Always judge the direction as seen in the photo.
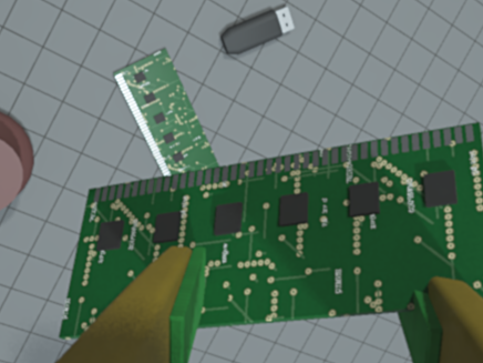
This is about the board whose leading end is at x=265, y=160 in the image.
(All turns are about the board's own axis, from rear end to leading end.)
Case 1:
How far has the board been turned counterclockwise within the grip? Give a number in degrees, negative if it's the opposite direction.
23
